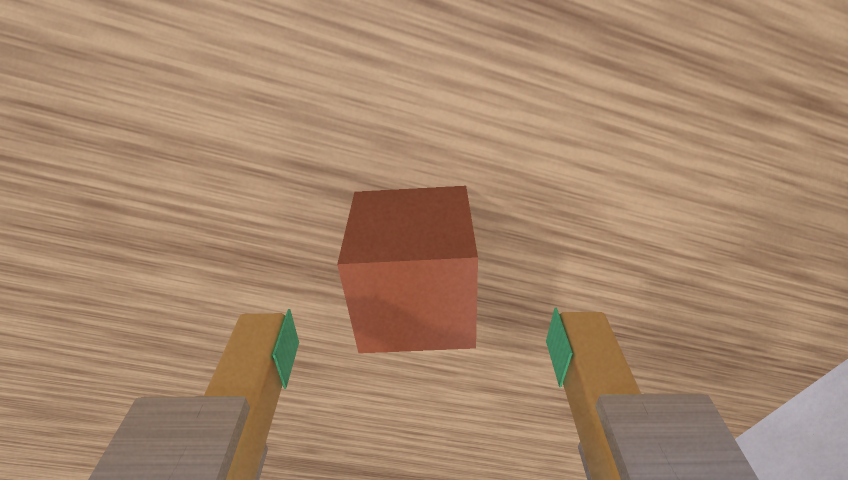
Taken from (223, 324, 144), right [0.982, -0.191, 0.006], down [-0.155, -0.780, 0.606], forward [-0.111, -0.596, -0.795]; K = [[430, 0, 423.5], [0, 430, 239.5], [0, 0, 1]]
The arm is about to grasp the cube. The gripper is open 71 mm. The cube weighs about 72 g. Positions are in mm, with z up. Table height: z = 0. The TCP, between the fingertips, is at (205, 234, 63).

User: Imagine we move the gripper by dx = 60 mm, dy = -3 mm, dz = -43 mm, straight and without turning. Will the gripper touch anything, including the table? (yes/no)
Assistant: yes

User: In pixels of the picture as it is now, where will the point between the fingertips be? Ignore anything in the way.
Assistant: (592, 214)

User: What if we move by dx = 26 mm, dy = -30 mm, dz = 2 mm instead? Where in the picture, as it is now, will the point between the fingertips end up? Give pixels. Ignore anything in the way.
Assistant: (522, 382)

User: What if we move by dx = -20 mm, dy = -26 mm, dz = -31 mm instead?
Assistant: (383, 316)

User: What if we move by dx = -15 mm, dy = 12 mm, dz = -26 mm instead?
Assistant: (367, 244)

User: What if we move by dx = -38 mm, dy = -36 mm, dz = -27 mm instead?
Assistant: (345, 346)
